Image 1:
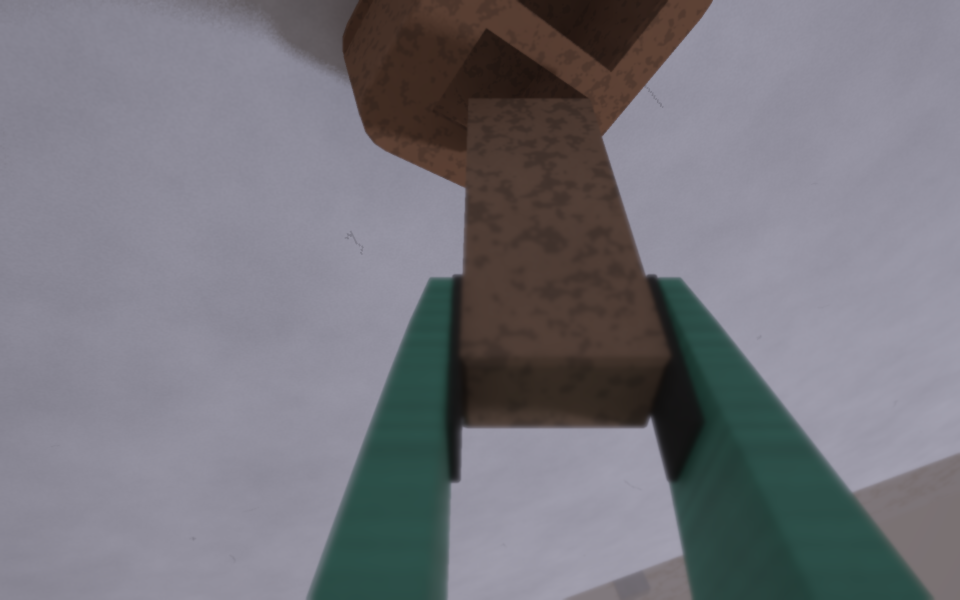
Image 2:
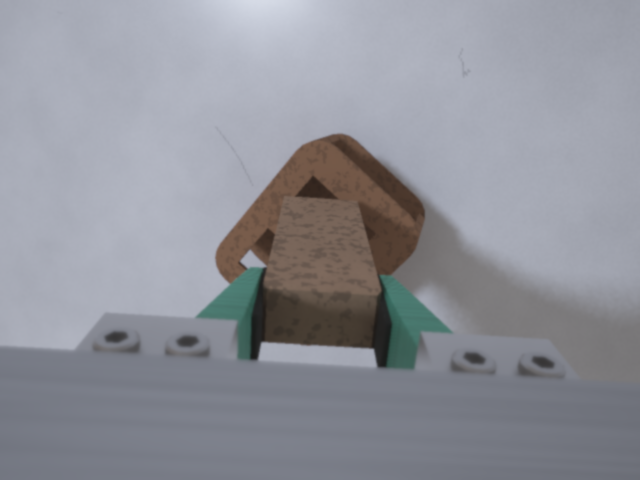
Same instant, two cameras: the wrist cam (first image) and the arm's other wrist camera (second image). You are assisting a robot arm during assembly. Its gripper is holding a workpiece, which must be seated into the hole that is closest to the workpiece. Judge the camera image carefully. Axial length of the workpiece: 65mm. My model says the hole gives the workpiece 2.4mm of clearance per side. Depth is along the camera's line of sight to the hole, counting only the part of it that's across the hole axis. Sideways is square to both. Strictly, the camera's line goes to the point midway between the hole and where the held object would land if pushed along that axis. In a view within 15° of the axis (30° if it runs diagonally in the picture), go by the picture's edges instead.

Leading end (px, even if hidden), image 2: (319,217)
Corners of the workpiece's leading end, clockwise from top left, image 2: (286,197), (354,202), (351,237), (284,233)
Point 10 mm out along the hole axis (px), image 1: (529,130)
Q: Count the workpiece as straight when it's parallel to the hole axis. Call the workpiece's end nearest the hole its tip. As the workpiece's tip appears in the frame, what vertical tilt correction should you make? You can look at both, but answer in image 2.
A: Tip tilted down
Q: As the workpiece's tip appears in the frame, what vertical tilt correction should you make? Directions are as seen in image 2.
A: Tip tilted down
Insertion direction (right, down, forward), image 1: [-0.27, -0.70, 0.66]
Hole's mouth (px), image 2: (326,223)
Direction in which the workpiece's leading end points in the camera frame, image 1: [0.00, -0.69, 0.72]
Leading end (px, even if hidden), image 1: (527,129)
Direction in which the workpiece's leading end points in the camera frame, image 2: [0.00, -0.34, 0.94]
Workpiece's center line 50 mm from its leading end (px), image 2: (319,285)
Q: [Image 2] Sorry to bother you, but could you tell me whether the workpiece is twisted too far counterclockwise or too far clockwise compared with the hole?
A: Counterclockwise
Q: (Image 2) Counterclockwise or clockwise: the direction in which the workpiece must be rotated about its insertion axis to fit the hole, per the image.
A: clockwise
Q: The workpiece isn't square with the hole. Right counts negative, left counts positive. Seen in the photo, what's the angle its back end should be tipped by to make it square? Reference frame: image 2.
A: 15°
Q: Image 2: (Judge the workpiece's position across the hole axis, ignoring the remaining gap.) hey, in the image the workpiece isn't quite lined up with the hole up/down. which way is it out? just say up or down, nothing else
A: up
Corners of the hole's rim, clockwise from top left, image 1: (486,27), (590,99), (535,167), (431,111)
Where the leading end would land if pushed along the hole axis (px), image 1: (519,117)
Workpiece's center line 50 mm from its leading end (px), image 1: (548,306)
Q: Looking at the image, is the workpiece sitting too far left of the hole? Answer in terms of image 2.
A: Yes
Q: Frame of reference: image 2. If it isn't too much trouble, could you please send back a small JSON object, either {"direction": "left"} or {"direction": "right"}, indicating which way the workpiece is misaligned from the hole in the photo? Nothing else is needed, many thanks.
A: {"direction": "left"}
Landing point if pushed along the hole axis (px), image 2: (323,214)
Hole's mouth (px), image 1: (513,105)
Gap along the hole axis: 5 mm
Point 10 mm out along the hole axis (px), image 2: (318,231)
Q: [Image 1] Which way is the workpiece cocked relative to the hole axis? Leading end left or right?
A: Right
